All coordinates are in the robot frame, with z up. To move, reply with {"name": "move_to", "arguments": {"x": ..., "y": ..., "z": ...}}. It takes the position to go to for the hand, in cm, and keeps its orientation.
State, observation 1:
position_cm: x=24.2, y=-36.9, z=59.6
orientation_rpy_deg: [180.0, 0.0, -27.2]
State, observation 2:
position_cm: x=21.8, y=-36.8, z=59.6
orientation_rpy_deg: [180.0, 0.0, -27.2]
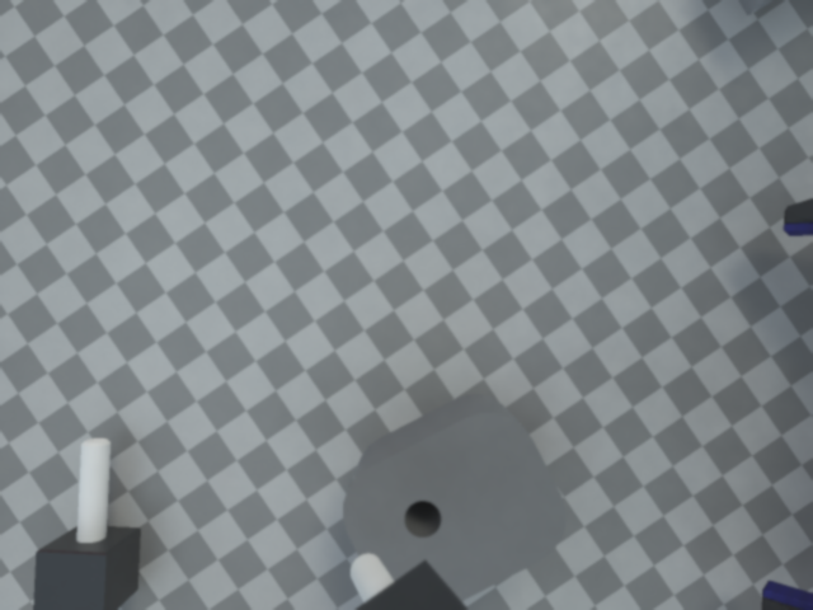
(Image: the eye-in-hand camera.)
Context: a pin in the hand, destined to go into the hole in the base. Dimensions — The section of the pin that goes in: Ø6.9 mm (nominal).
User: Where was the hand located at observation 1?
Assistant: x=24.2, y=-36.9, z=59.6
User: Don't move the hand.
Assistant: {"name": "move_to", "arguments": {"x": 21.8, "y": -36.8, "z": 59.6}}
